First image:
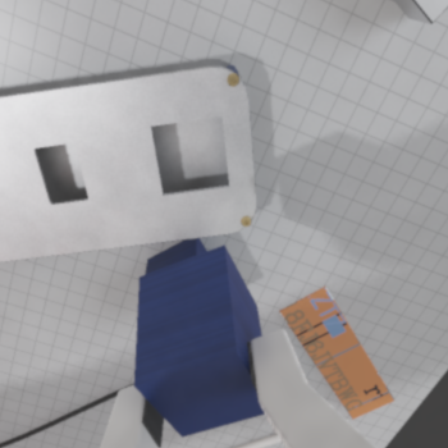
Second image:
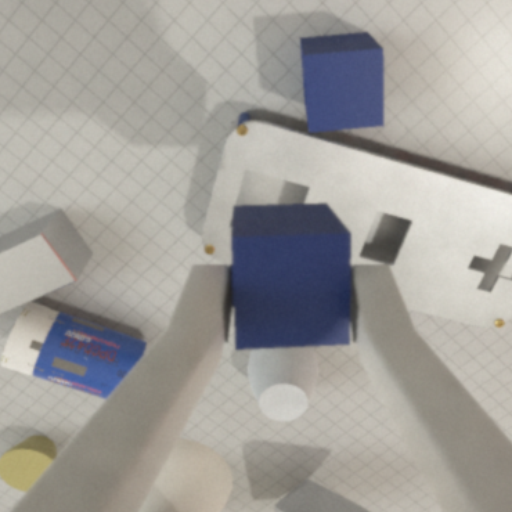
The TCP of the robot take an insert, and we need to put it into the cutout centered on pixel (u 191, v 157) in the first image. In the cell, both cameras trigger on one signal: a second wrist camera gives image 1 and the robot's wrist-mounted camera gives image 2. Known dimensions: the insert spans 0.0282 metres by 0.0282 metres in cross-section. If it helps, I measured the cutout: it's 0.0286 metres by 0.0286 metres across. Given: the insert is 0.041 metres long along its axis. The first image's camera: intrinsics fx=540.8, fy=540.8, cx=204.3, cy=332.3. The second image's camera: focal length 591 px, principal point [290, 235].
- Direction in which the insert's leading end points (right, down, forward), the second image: [-0.08, -0.23, 0.97]
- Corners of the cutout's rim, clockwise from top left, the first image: [150, 126], [222, 116], [229, 187], [162, 195]
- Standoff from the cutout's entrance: 75 mm
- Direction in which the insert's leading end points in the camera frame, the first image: [-0.05, -0.74, 0.67]
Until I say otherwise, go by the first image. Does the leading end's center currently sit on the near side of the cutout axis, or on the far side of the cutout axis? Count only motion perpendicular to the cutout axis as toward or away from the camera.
Far side
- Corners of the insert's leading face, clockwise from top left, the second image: [233, 205], [326, 202], [326, 291], [236, 294]
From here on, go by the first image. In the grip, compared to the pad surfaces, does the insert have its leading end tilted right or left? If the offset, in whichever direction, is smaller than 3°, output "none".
Right
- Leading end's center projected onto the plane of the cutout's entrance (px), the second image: [280, 164]
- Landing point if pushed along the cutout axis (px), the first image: [200, 204]
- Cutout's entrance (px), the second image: [268, 207]
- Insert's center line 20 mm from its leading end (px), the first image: [203, 339]
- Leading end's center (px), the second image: [281, 249]
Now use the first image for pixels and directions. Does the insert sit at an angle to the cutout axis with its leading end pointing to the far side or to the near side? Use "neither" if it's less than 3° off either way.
Near side
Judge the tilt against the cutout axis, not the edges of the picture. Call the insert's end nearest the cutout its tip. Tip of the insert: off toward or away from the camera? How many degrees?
Toward, 14°
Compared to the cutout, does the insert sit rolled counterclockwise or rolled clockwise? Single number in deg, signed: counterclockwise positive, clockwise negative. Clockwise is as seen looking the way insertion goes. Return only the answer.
17
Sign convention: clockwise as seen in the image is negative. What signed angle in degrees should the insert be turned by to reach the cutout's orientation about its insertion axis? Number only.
-17
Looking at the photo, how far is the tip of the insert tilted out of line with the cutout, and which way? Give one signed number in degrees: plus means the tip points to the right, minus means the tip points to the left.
-3°
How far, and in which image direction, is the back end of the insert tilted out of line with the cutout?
3° to the right
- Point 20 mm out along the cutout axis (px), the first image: [190, 173]
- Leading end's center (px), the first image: [200, 291]
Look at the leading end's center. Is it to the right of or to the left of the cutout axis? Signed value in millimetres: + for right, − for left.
4
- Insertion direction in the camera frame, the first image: [-0.01, -0.56, 0.83]
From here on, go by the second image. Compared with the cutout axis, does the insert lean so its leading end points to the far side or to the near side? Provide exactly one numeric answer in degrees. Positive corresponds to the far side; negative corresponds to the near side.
14
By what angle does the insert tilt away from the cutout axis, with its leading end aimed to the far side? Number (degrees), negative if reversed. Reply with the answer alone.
14
